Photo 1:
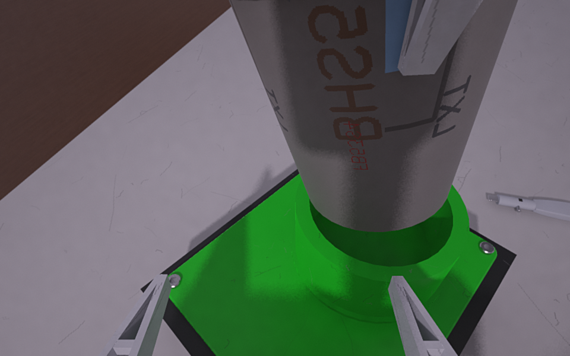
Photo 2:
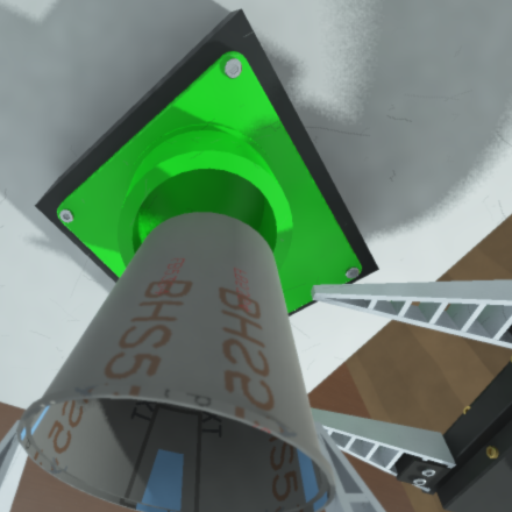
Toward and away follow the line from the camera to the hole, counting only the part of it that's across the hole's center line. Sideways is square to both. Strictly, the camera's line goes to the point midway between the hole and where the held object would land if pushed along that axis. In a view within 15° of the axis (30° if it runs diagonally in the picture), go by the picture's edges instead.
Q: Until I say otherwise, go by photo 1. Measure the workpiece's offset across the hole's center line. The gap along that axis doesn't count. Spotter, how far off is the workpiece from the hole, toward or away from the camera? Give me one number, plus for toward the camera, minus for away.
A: +2.5 mm
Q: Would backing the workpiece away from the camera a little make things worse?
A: No
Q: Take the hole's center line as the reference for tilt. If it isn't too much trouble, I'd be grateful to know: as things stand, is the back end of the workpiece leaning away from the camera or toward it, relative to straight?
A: Away
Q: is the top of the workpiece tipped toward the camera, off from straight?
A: no
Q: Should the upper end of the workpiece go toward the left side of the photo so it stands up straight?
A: No
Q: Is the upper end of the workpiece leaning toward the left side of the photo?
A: Yes
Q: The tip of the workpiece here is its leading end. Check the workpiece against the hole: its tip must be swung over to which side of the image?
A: Left
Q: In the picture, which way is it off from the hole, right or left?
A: left
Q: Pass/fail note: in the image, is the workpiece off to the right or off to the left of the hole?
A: Off to the left
